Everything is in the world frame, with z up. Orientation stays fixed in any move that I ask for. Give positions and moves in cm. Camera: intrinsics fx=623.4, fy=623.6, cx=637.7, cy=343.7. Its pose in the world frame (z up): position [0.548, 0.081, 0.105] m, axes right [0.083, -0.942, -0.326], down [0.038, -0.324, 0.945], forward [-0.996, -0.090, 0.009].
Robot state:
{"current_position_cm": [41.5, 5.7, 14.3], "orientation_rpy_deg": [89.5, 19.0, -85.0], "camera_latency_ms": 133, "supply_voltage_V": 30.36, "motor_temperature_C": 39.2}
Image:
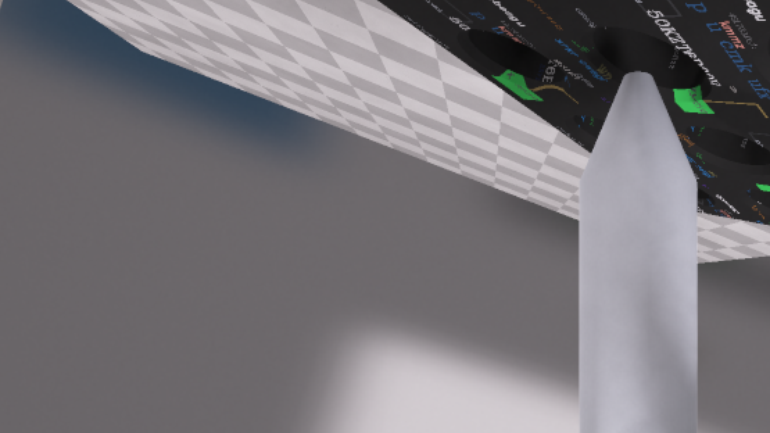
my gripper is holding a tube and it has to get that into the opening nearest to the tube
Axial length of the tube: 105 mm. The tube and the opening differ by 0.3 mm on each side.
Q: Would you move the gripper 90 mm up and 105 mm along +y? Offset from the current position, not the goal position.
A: [0.0, 10.5, 9.0]
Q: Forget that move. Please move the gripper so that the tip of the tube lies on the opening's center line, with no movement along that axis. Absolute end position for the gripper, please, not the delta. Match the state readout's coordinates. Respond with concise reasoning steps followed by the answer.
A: Now at [41.5, 5.7, 14.3]
Move by [-0.1, -0.1, 0.0]
x: 41.5 - 0.1 = 41.4
y: 5.7 - 0.1 = 5.6
z: 14.3 + 0.0 = 14.3
Answer: [41.4, 5.6, 14.3]
